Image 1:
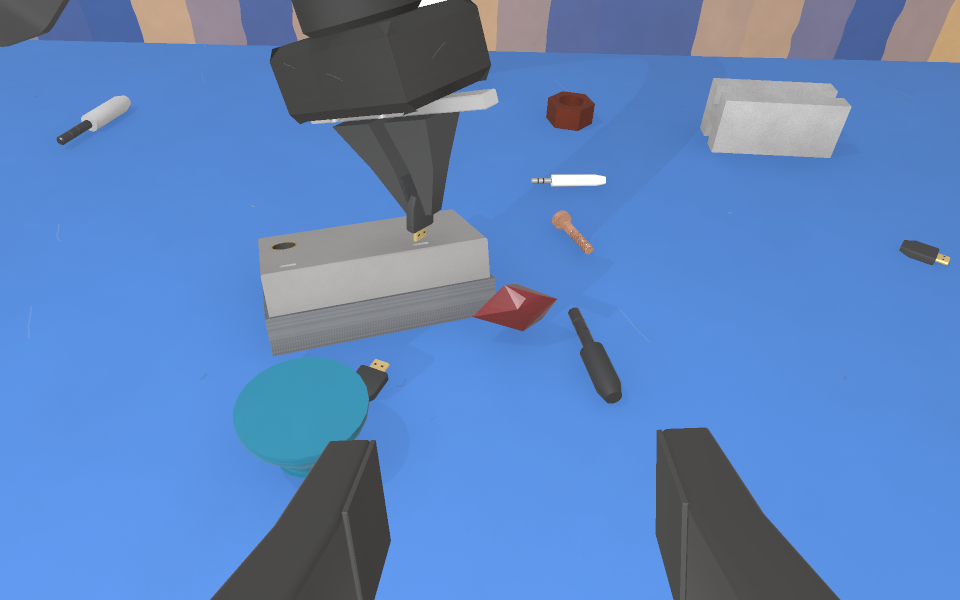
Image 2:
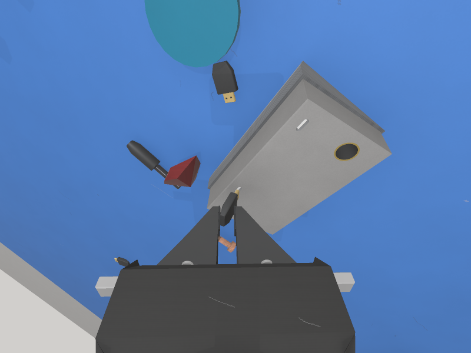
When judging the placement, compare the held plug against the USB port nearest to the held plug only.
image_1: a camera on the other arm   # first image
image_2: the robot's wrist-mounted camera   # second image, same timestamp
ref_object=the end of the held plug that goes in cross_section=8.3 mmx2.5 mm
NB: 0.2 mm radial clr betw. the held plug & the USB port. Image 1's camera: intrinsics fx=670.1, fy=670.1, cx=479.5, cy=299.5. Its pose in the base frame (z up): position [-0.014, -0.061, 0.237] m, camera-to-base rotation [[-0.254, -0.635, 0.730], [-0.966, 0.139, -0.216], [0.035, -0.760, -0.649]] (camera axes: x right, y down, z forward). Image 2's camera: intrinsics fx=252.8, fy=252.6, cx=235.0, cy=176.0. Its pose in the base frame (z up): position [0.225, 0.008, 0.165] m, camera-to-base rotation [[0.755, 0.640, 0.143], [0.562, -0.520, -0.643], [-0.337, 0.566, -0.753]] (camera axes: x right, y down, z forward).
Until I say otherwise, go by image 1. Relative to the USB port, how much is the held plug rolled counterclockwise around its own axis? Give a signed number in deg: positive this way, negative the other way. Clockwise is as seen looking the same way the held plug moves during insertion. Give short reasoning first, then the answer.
Across its tip, its midline runs from (414, 241) to (425, 234)
Matched to the USB port, that would run from (412, 239) to (427, 236)
So it's rolled about 30° counterclockwise
So: 30

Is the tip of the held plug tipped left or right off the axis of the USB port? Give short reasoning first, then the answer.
Tip at (420, 238)
20 mm back along its center line: (420, 204)
If it were straight, that would be at (415, 199)
The difference has a component of 3.6 px right
At about 2.06 px/mm, that's 3.6 / 2.06 = 1.7 mm
Its tail end leans asin(1.7 / 20) = 5° that way, so its tip points left
So: left

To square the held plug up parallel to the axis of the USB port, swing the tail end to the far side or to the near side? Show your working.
If it were straight, the held plug would be seen about 73° from end-on
It's seen about 54° from end-on
Its tail end leans 73 - 54 = 19° to the near side, so its tip points to the far side
So: far side
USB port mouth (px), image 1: (420, 243)
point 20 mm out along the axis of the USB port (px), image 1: (416, 205)
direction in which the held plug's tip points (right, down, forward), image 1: [-0.06, 0.76, 0.65]
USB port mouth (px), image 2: (237, 190)
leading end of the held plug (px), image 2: (237, 193)
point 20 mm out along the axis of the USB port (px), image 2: (235, 214)
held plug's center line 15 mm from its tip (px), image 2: (229, 208)
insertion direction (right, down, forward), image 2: [0.07, -0.73, 0.68]
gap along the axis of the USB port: 3.0 mm
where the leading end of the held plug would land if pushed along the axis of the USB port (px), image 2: (237, 190)
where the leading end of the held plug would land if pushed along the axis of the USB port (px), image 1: (420, 243)

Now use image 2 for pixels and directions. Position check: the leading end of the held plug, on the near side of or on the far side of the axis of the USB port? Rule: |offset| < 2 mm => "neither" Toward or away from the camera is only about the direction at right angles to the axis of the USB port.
neither
